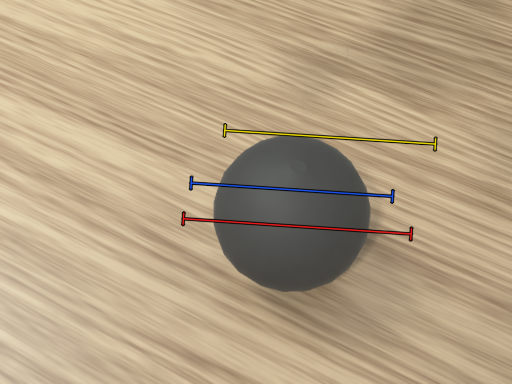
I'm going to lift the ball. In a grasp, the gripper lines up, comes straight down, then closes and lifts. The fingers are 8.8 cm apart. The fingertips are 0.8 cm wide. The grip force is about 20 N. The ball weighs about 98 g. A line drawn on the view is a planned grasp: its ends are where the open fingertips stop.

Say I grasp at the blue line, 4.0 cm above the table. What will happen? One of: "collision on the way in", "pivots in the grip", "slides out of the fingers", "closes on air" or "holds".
holds
